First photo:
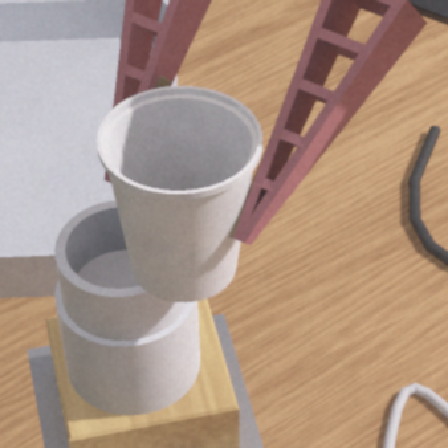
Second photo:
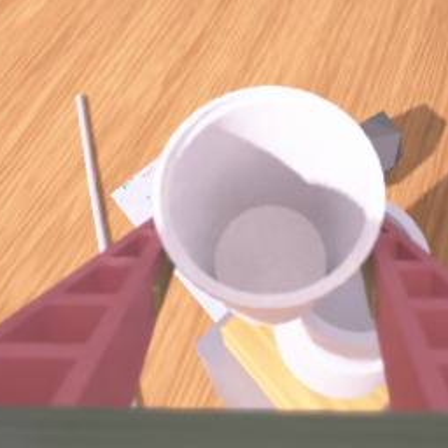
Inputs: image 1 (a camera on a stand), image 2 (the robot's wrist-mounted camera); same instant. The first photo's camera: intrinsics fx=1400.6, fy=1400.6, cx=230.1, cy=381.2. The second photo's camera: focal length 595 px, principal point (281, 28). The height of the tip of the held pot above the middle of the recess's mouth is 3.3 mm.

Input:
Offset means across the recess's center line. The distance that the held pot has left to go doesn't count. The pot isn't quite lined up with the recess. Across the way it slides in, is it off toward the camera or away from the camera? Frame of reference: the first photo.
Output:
toward
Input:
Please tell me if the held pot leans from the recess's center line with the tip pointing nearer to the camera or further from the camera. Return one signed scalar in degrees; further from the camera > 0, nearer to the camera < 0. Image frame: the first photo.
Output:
-2
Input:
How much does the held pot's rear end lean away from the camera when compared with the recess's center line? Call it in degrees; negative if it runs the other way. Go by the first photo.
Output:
2
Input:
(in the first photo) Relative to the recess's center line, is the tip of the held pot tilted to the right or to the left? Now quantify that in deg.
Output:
Left, 1°
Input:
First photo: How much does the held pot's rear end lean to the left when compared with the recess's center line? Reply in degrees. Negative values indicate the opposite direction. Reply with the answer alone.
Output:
-1
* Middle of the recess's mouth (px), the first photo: (120, 246)
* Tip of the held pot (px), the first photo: (184, 264)
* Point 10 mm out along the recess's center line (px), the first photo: (118, 221)
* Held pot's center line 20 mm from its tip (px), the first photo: (182, 210)
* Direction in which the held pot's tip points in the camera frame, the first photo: [0.00, 0.65, 0.76]
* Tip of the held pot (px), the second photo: (270, 260)
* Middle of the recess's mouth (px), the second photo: (355, 262)
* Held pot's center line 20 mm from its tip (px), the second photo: (270, 231)
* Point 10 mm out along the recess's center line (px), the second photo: (359, 246)
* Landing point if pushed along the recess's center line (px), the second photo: (270, 265)
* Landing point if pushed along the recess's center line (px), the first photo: (184, 273)
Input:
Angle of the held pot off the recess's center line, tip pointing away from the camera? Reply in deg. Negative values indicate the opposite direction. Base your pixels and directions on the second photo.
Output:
3
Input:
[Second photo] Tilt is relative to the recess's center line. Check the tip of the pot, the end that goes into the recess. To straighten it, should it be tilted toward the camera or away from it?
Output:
Toward the camera
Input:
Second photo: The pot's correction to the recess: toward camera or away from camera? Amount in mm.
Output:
Away from camera, 4 mm.
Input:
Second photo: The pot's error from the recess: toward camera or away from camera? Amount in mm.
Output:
Toward camera, 4 mm.
